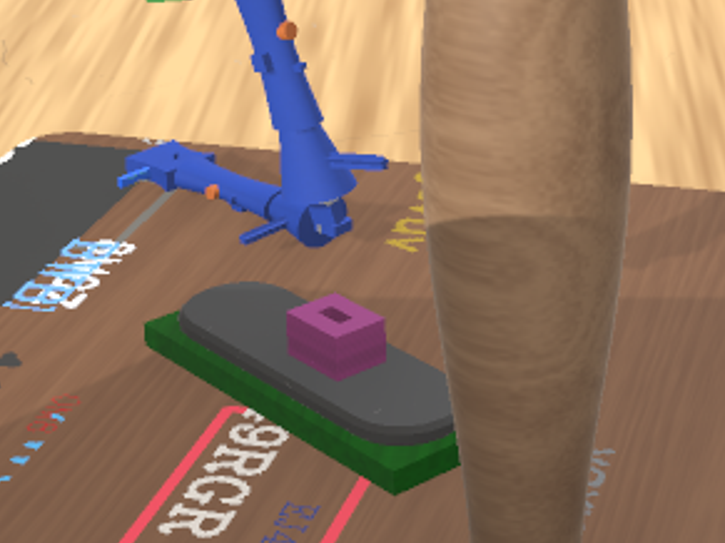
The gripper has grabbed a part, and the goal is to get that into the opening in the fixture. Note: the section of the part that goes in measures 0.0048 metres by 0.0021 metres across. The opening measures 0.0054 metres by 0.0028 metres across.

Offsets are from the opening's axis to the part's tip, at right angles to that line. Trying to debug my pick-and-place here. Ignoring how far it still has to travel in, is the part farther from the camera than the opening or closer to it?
Closer

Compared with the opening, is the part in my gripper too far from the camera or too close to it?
It's too close to the camera.

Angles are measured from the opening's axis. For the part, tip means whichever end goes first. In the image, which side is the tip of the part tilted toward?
Right
